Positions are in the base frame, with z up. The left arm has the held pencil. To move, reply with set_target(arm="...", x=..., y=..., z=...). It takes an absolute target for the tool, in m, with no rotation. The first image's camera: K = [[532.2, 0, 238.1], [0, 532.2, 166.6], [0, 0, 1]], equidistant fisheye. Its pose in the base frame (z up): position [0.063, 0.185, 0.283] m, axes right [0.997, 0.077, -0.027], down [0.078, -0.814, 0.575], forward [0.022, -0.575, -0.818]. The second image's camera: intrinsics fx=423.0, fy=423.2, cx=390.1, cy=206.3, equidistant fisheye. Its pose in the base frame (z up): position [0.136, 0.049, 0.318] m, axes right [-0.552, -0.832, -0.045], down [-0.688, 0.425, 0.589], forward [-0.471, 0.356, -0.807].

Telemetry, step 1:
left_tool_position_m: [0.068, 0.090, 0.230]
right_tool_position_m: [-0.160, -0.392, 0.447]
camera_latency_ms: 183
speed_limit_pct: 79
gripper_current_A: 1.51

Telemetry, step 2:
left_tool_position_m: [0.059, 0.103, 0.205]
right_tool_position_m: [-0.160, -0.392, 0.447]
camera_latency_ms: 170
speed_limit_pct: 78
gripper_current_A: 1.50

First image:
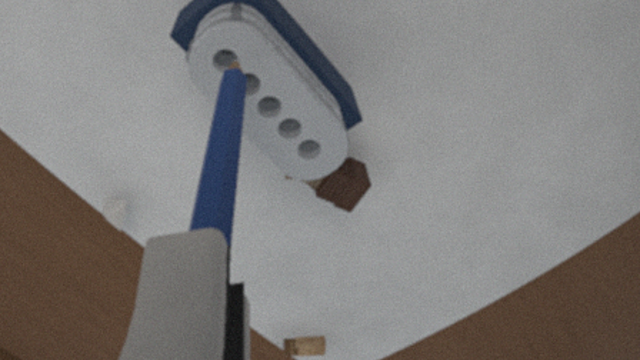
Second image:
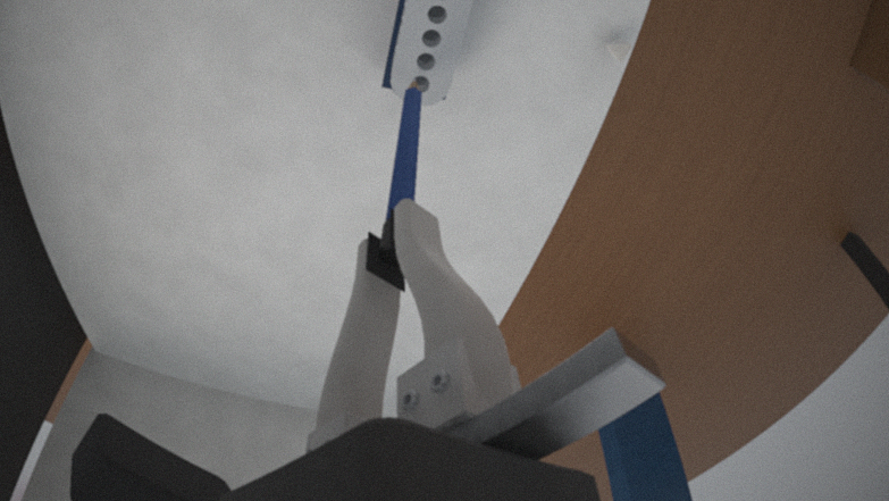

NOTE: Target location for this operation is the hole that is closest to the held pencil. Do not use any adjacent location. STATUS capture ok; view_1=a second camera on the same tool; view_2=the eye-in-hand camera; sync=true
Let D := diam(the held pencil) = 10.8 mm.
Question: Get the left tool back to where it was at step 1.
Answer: set_target(arm="left", x=0.068, y=0.090, z=0.230)
